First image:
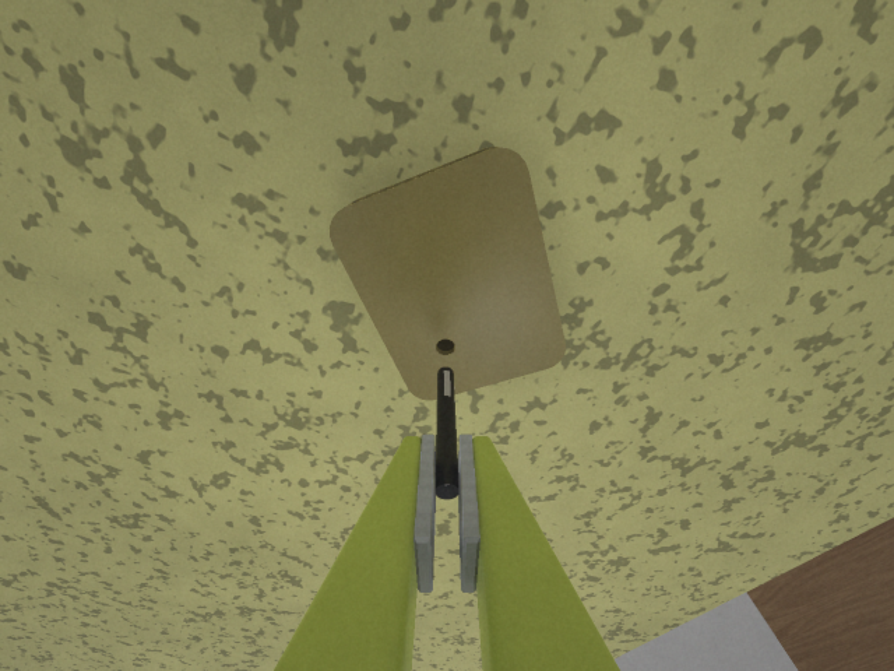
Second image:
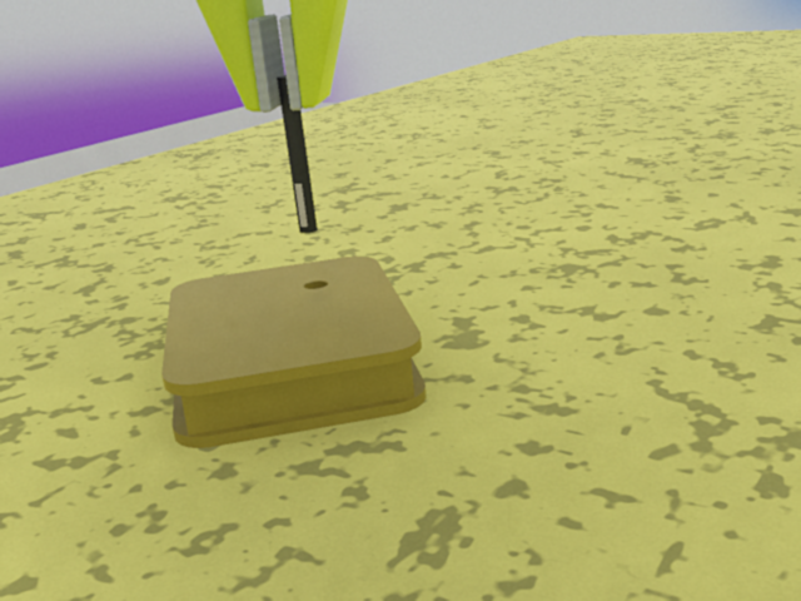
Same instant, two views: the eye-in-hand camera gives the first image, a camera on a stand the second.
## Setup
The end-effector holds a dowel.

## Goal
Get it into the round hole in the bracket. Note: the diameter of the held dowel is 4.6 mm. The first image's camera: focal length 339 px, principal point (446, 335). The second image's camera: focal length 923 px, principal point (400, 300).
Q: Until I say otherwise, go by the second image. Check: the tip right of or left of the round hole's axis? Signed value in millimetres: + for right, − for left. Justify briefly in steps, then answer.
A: Tip at (308, 230), round hole at (316, 284)
Gap along the axis ≈ 14.1 mm
Pushed straight in, it lands at (315, 284)
Its miss has a component of 0.3 px left
Scale that way ≈ 4.02 px/mm
Offset = 0.3 / 4.02 = 0.1 mm
=> -0.1

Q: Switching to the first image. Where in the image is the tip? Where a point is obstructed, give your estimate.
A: (445, 373)

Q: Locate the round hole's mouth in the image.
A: (445, 347)

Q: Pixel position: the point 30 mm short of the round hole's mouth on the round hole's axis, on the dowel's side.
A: (445, 413)

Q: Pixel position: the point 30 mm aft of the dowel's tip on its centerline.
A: (446, 460)

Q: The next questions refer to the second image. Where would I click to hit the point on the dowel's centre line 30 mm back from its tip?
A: (290, 107)

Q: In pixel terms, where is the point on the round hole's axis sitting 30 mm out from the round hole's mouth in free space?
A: (300, 166)

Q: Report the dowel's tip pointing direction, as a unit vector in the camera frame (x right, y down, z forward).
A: [0.10, 0.93, 0.35]

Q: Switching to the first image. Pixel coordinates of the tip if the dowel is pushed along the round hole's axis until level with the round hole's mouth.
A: (445, 347)

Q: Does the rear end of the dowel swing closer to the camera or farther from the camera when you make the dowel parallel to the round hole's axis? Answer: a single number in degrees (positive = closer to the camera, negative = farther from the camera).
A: 0
